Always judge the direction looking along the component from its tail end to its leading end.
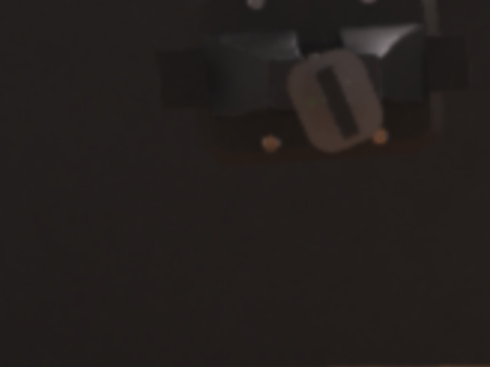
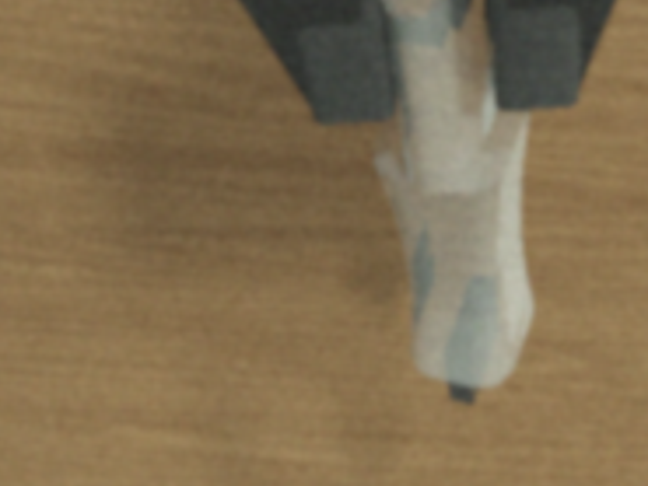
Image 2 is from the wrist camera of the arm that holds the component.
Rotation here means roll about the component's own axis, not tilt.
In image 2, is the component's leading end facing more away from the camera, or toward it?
Away
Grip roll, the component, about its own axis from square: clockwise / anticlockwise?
Clockwise
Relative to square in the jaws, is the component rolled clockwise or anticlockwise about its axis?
Clockwise
